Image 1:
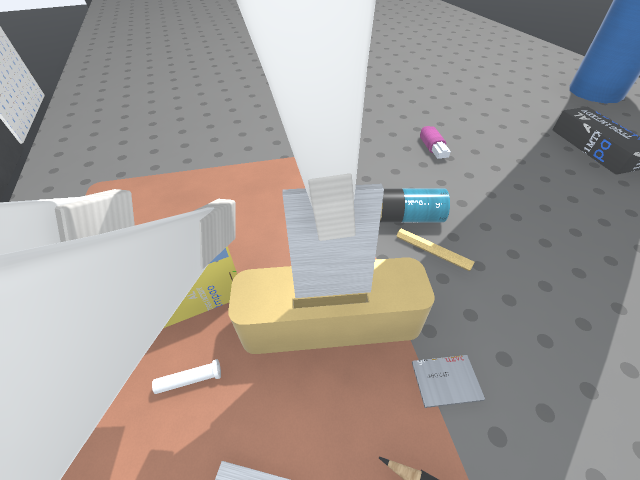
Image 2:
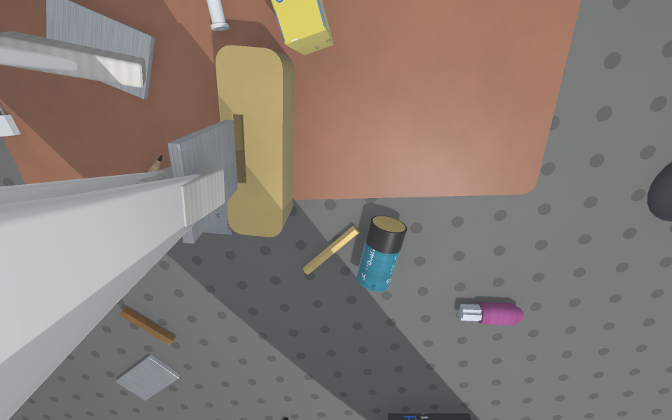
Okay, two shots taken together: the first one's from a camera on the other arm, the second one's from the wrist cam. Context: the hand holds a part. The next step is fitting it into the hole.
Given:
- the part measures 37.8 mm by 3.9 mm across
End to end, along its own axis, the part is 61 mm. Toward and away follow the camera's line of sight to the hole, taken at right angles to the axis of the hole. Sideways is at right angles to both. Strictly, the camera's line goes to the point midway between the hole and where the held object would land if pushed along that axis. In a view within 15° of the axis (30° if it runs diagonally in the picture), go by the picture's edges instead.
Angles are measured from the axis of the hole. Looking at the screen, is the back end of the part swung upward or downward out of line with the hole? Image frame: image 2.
downward

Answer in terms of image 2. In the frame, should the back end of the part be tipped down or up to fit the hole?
up

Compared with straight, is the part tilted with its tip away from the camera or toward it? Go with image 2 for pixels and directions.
It's tilted with its tip away from the camera.

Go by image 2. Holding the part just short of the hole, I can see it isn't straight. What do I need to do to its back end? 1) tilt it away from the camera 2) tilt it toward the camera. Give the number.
1

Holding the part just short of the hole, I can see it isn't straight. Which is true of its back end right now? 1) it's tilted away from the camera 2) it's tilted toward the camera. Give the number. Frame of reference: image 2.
2

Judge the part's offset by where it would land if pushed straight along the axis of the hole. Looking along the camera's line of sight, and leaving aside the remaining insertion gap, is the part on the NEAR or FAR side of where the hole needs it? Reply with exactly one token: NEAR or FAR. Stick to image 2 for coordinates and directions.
FAR

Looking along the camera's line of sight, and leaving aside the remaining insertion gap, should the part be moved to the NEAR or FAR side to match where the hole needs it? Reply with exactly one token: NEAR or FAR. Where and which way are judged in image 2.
NEAR

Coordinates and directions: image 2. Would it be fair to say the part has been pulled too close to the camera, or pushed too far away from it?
pushed
